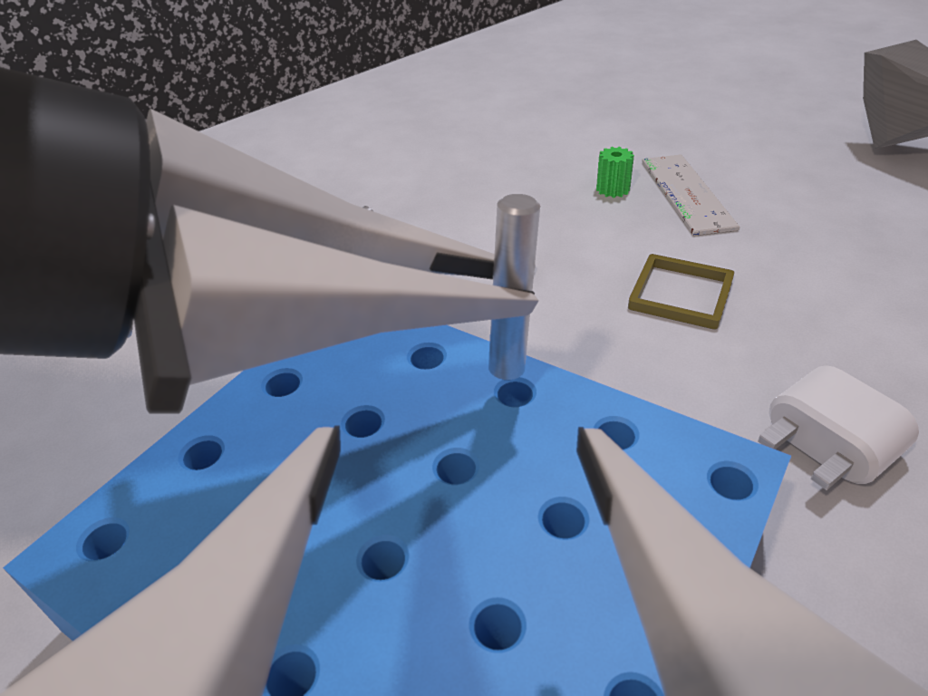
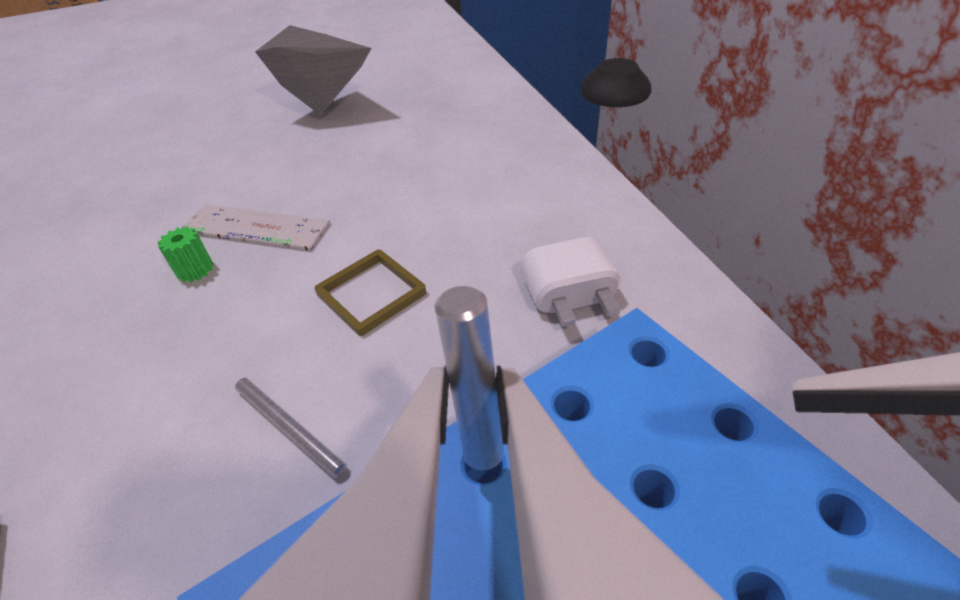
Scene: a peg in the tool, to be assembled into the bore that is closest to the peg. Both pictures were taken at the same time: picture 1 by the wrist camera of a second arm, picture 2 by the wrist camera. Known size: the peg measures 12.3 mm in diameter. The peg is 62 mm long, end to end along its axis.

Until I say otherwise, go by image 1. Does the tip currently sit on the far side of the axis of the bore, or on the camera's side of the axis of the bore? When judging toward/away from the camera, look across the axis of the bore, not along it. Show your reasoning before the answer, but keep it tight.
Image 1: tip at (506, 370), bore at (515, 391)
Image 2: tip at (483, 454), bore at (483, 463)
Let g be the gap along the axis, d the offset away from image 1's camera, and s the offset to the right in image 1
s ≈ -2.9 mm
In image 1 it looks 7.1 mm out along the axis: 0.7 g + 0.71 d + 0.01 s = 7.1
In image 2 it looks 0.4 mm across the axis (right is positive): -0.87 d + 0.5 s = 0.4
Solving: g = 12.3 mm, d = -2.1 mm
Answer: camera's side
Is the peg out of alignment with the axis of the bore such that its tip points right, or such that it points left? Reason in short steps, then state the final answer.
Tip at (506, 370)
50 mm back along its center line: (516, 239)
If it were straight, that would be at (504, 245)
The difference has a component of 11.9 px right
At about 3.45 px/mm, that's 11.9 / 3.45 = 3.4 mm
Its upper end leans asin(3.4 / 50) = 4° that way, so its tip points left
Answer: left
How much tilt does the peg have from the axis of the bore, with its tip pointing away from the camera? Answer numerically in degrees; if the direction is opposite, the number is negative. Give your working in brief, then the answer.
If it were straight, the peg would be seen about 46° from end-on
It's seen about 50° from end-on
Its upper end leans 50 - 46 = 4° away from the camera, so its tip points towards the camera
Answer: -4
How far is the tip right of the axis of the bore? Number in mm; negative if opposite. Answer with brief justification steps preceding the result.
Tip at (506, 370), bore at (515, 391)
Gap along the axis ≈ 12.3 mm
Pushed straight in, it lands at (506, 396)
Its miss has a component of 8.3 px left
Scale that way ≈ 2.87 px/mm
Offset = 8.3 / 2.87 = 2.9 mm
Answer: -2.9
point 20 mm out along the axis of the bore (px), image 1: (514, 349)
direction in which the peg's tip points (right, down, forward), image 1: [-0.02, 0.79, 0.61]
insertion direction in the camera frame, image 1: [0.05, 0.75, 0.66]
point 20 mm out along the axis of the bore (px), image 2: (480, 430)
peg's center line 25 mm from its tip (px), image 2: (475, 401)
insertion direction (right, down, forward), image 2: [0.05, 0.69, 0.72]
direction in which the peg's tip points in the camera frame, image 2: [0.09, 0.76, 0.65]
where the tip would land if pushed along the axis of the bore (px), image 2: (485, 473)
